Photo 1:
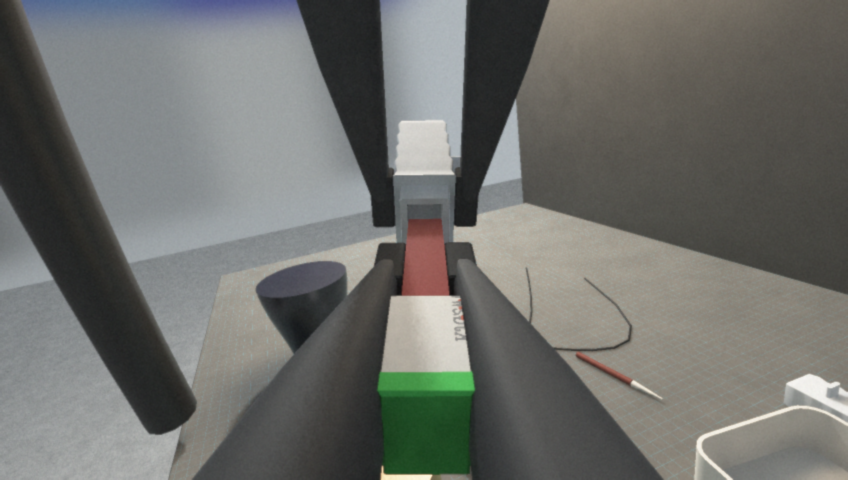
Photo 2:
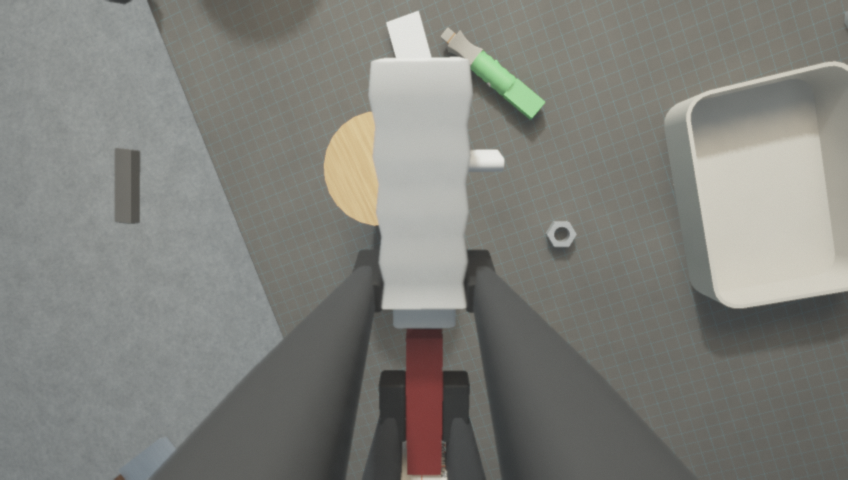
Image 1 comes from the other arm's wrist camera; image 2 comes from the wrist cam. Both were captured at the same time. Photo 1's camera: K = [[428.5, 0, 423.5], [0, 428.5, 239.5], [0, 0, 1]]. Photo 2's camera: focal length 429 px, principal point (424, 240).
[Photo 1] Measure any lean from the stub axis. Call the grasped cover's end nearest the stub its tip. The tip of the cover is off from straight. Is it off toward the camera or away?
away
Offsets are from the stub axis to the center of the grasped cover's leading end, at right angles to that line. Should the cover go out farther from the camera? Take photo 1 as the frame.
Yes
